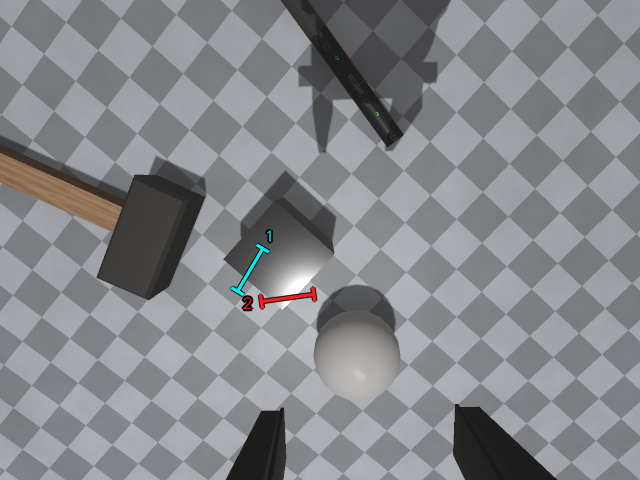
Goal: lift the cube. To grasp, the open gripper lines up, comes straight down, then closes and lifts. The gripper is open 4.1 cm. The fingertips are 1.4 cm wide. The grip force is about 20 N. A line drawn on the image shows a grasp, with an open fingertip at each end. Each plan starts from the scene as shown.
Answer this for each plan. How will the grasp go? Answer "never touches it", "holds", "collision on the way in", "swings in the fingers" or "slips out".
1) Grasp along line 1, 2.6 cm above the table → collision on the way in
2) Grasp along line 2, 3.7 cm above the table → slips out
